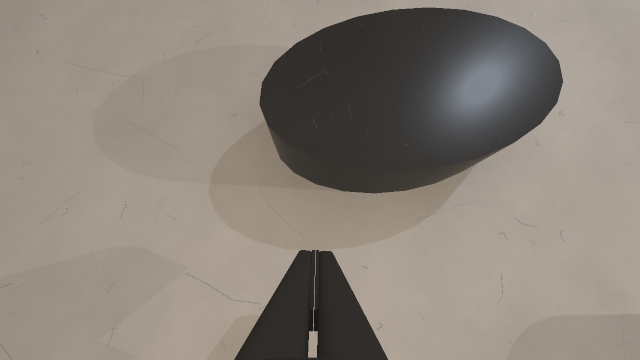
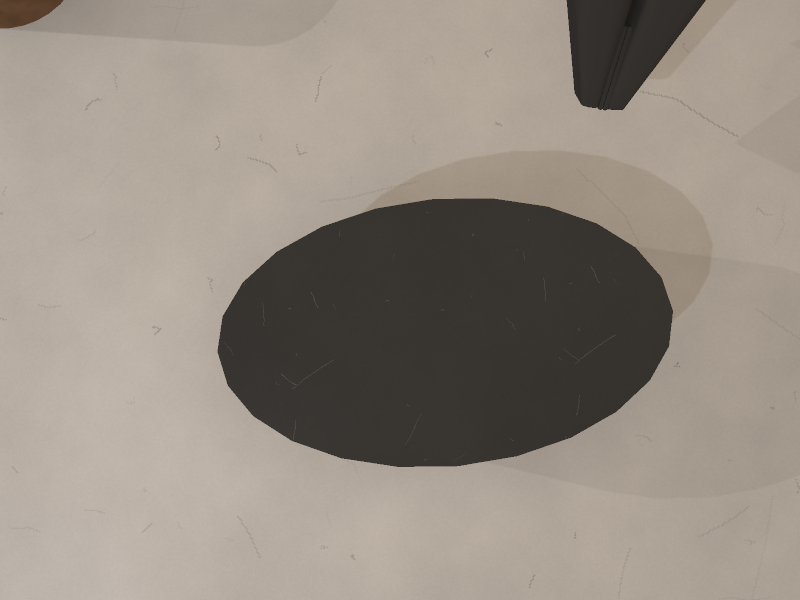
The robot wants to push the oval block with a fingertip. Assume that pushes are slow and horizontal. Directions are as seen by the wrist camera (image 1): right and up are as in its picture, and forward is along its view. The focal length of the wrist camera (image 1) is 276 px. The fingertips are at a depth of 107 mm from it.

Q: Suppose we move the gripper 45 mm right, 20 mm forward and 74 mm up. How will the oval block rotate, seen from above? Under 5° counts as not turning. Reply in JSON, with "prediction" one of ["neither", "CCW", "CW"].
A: {"prediction": "neither"}

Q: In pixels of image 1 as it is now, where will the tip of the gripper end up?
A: [413, 88]

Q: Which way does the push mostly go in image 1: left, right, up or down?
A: up

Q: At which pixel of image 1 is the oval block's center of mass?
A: [399, 106]

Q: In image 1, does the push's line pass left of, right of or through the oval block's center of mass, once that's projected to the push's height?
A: Through it

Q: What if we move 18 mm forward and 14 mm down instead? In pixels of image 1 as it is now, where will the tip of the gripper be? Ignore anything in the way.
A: [316, 280]

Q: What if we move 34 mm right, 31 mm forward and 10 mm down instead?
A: [383, 263]

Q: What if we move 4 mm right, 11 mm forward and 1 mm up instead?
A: [325, 252]

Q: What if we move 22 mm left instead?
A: [259, 261]

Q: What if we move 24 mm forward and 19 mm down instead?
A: [316, 286]

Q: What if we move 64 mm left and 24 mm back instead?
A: [100, 284]

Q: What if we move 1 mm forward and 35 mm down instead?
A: [315, 350]
